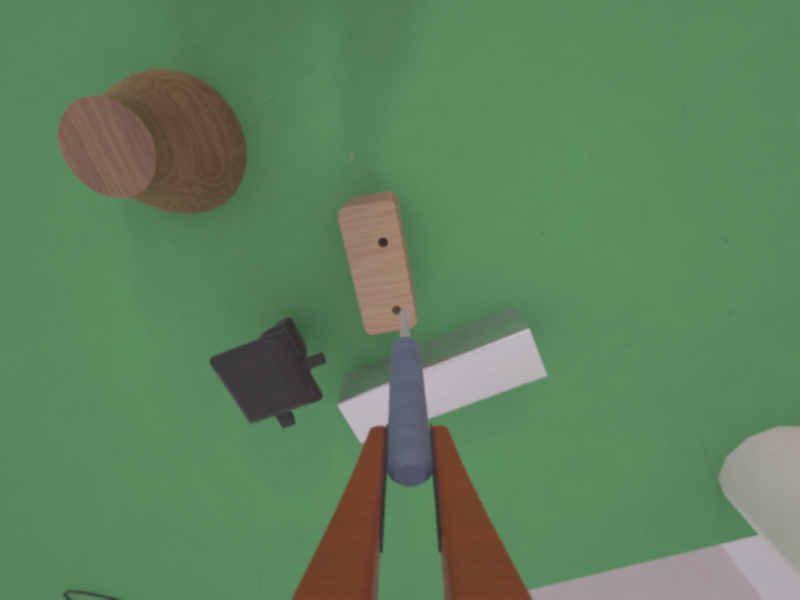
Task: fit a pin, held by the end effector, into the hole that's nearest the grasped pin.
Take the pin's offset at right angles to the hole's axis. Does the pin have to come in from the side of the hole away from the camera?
No
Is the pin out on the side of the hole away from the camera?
No
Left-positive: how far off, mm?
-3.3 mm
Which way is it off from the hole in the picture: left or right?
Right
